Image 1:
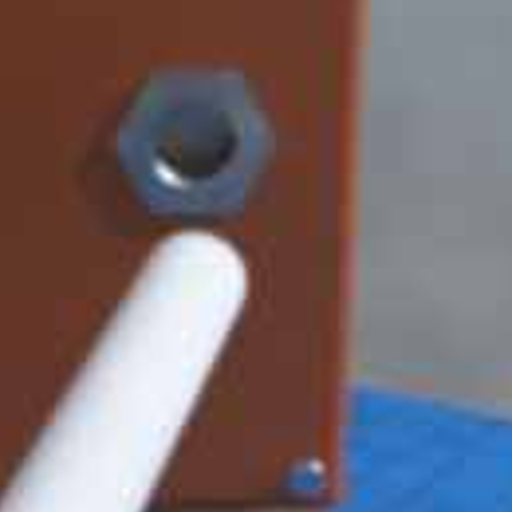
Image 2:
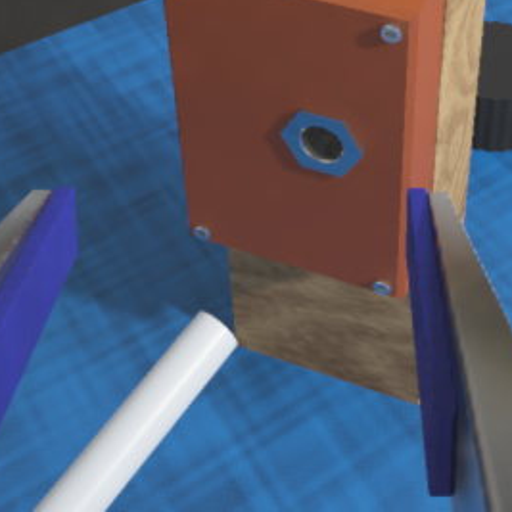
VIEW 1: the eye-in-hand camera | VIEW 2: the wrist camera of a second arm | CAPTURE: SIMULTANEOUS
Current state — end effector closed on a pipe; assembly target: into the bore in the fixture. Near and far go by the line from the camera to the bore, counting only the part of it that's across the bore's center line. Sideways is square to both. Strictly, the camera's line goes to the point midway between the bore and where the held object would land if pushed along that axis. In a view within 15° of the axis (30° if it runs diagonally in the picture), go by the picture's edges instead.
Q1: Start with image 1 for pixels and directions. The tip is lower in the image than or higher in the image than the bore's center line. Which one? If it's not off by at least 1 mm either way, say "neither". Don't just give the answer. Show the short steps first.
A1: Tip at [196, 278], bore at [194, 142]
Gap along the axis ≈ 53.1 mm
Pushed straight in, it lands at [176, 176]
Its miss has a component of 33.6 px down in the image
Scale that way ≈ 7.36 px/mm
Offset = 33.6 / 7.36 = 4.6 mm
Answer: Lower
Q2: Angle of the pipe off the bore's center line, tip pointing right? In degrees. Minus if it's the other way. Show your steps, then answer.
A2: Tip at [196, 278]
30 mm back along its center line: [117, 423]
If it were straight, that would be at [212, 366]
The difference has a component of 94.7 px left
At about 11.25 px/mm, that's 94.7 / 11.25 = 8.4 mm
Its back end leans asin(8.4 / 30) = 16° that way, so its tip points right
Answer: 16
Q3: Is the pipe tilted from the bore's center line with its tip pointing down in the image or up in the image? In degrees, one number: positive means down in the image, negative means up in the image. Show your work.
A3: Tip at [196, 278]
30 mm back along its center line: [117, 423]
If it were straight, that would be at [212, 366]
The difference has a component of 62.9 px down in the image
At about 10.69 px/mm, that's 62.9 / 10.69 = 5.9 mm
Its back end leans asin(5.9 / 30) = 11° that way, so its tip points up in the image
Answer: -11
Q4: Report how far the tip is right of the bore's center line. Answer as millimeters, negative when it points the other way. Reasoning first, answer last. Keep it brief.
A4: Tip at [196, 278], bore at [194, 142]
Gap along the axis ≈ 53.1 mm
Pushed straight in, it lands at [176, 176]
Its miss has a component of 18.0 px left
Scale that way ≈ 7.48 px/mm
Offset = 18.0 / 7.48 = 2.4 mm
Answer: -2.4
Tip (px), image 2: [217, 328]
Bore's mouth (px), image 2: [321, 144]
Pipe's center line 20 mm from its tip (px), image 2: [152, 408]
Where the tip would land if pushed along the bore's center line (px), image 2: [312, 155]
